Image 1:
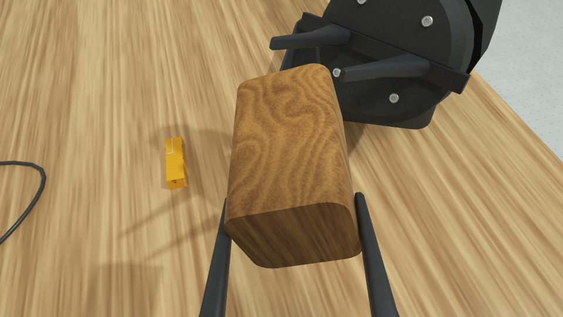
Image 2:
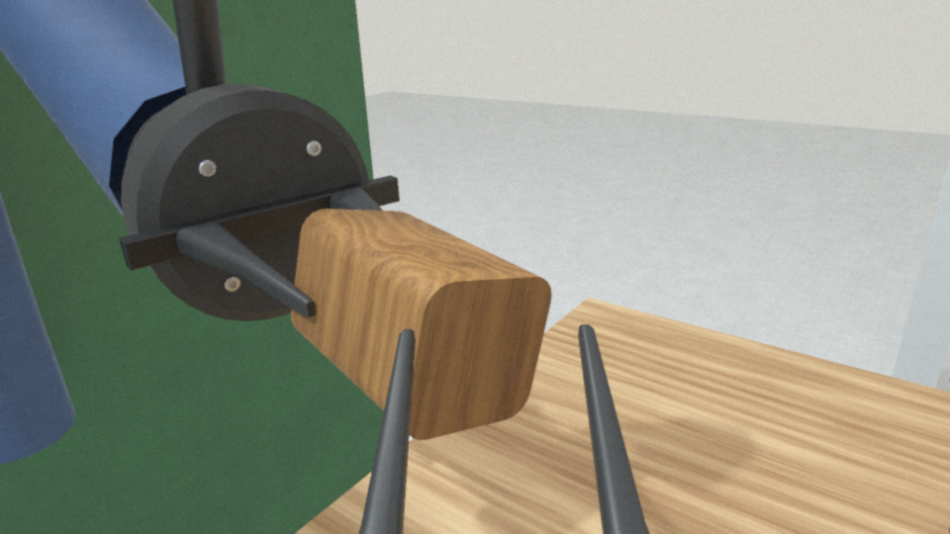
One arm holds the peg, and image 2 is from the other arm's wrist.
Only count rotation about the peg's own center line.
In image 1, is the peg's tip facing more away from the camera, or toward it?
away
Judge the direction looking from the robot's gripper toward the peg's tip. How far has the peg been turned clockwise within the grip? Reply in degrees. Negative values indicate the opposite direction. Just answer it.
-15
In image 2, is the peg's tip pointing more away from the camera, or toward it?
toward
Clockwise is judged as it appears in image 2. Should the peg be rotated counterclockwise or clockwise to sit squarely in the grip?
counterclockwise
